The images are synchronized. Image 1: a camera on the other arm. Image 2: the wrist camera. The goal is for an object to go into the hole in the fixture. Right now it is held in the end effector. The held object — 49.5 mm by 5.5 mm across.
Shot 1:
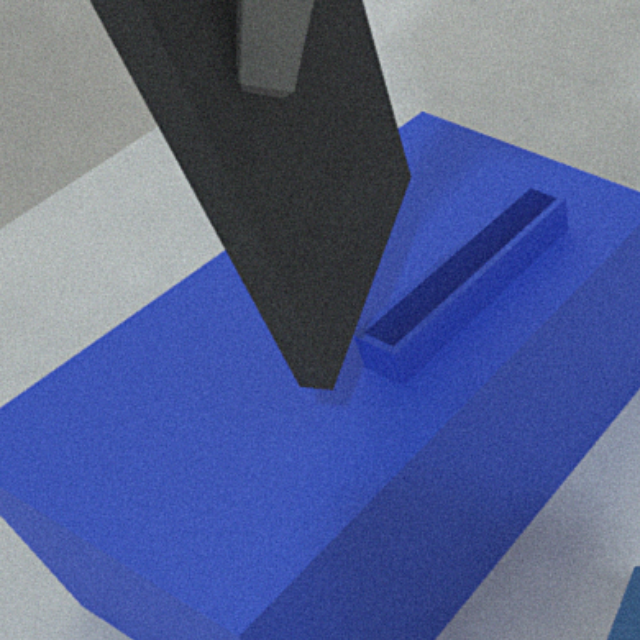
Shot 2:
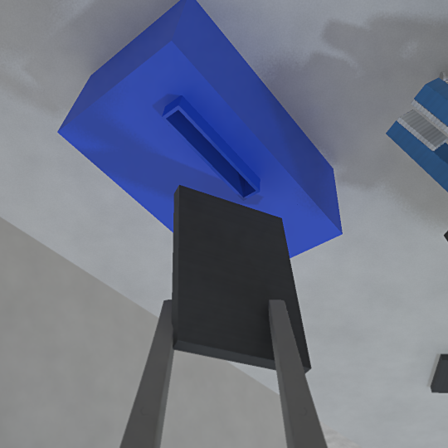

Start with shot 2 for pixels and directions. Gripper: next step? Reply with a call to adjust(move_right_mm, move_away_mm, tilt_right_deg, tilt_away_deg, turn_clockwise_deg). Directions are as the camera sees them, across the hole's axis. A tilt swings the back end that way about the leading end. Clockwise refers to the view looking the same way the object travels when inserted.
adjust(-9.7, -18.8, -8, -2, 24)
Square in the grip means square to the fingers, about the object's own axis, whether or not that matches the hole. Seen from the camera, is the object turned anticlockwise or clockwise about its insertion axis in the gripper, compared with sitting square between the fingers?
Clockwise
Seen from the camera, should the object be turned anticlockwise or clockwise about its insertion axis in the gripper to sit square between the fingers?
Anticlockwise
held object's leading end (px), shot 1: (360, 274)
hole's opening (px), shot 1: (468, 260)
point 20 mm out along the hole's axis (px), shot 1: (452, 173)
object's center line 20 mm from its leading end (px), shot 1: (328, 191)
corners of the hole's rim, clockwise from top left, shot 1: (363, 332), (530, 187), (557, 198), (393, 346)
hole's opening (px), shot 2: (213, 156)
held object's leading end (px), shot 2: (229, 205)
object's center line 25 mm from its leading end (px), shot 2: (233, 249)
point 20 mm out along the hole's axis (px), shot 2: (208, 186)
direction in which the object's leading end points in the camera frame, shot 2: [-0.06, -0.69, 0.73]
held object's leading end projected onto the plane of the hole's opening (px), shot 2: (231, 193)
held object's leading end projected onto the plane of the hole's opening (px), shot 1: (371, 309)
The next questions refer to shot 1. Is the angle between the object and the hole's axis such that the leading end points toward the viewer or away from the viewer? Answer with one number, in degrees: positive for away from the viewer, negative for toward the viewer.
7.9
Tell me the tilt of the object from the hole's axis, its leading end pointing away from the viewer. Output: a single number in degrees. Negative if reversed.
7.9
